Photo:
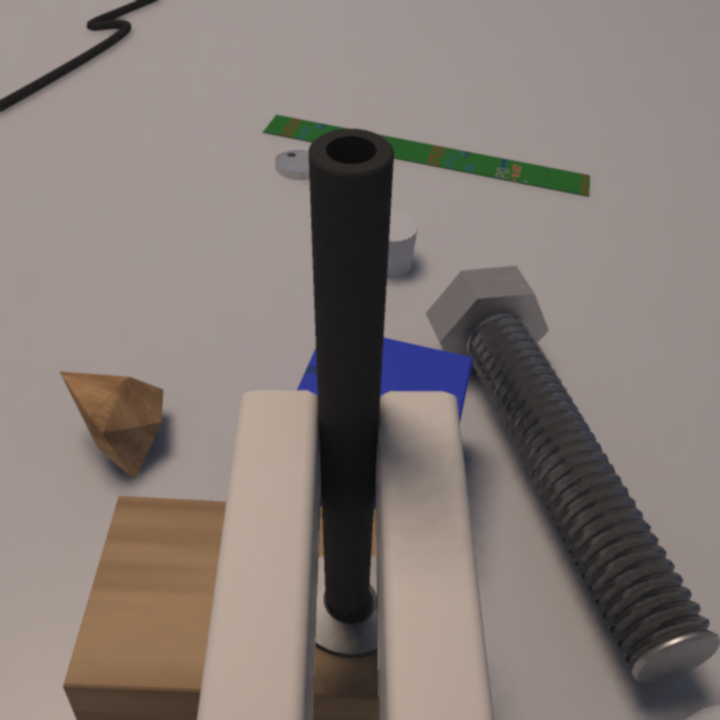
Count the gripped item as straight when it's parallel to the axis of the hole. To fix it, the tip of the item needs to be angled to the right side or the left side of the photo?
It needs to be angled to the left side.
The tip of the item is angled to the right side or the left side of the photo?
It is angled to the right side.
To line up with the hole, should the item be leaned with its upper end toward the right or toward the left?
Its upper end should be leaned toward the right.
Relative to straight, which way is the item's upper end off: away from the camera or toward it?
Its upper end is off toward the camera.
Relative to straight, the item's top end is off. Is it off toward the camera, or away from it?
toward
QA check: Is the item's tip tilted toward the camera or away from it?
The tip is tilted 5° away from the camera.
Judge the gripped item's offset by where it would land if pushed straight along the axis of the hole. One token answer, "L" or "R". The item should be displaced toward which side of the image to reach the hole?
R
